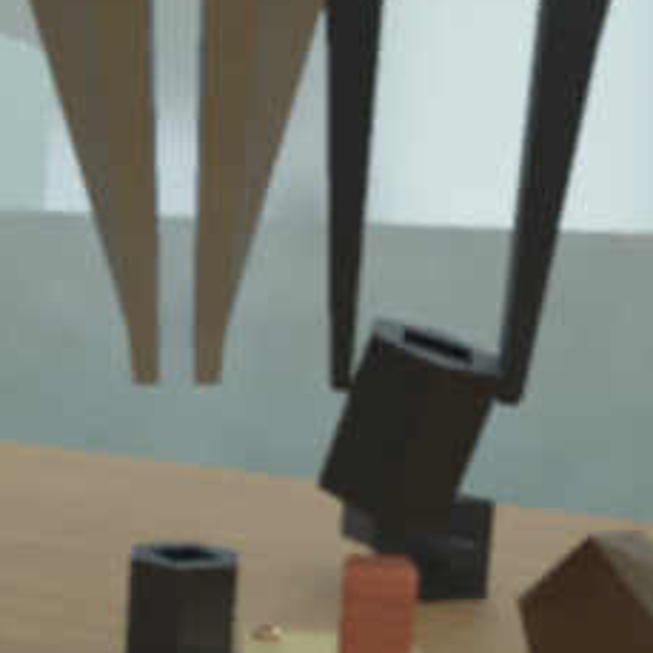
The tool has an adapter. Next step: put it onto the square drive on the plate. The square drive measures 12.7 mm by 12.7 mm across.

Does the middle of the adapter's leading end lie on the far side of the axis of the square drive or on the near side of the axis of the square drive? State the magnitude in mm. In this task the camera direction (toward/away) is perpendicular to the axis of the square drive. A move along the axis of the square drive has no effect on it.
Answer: Hard to tell from this view: somewhere between 2.0 mm to the near side and 9.0 mm to the far side. A closer look or another angle would help.
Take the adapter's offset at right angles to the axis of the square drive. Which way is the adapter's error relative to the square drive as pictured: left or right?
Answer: Left
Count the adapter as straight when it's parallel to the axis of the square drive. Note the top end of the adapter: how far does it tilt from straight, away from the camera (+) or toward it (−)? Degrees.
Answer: -11°
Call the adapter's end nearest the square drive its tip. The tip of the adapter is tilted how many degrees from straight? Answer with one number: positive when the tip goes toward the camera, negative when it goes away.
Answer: -11°
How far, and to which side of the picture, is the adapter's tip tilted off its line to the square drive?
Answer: 15° to the left
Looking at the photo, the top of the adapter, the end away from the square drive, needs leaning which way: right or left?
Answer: left
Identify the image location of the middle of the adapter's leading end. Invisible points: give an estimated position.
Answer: (380, 496)
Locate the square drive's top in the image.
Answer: (381, 561)
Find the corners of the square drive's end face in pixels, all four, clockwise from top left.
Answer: (350, 552), (406, 556), (413, 569), (354, 565)
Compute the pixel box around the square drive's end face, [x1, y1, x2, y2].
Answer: [350, 552, 413, 569]
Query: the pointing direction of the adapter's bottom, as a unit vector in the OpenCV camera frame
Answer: [-0.28, 0.90, 0.33]
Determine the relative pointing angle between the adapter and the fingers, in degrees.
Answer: 15 degrees
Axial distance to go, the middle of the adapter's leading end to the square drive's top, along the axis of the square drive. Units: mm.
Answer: 11.3 mm
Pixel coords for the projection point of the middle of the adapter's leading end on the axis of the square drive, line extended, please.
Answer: (385, 501)
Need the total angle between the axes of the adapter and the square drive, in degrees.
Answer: 18 degrees
